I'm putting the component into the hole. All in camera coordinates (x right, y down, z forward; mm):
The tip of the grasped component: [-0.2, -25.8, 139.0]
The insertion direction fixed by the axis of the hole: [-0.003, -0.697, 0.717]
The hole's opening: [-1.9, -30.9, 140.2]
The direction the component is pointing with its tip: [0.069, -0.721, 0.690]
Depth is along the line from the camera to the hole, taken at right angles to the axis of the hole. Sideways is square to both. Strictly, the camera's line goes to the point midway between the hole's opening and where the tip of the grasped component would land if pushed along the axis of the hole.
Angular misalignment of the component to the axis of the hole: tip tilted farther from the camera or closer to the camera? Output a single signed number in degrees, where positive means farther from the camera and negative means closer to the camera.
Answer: -2

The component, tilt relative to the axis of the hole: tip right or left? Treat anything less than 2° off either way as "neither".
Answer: right

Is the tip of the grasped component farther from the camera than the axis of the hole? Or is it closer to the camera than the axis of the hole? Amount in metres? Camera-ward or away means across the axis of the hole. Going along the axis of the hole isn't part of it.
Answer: 0.003 m farther

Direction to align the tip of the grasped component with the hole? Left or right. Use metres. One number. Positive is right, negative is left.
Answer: -0.002
